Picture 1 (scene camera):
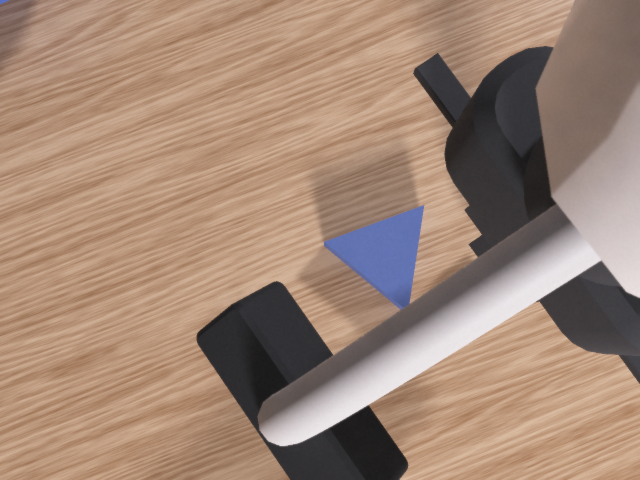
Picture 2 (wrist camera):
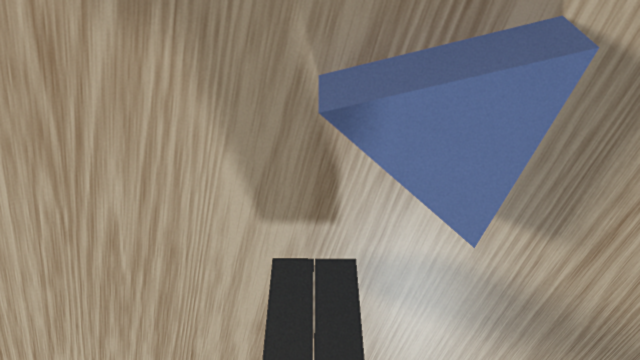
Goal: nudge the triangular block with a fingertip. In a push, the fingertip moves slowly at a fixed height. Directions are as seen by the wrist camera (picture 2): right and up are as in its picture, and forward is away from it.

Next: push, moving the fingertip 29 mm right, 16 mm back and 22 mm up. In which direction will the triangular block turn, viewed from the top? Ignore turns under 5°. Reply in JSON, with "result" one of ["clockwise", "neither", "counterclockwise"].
{"result": "counterclockwise"}

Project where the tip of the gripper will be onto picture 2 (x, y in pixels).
(469, 173)

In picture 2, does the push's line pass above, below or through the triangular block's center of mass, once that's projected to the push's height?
Below it
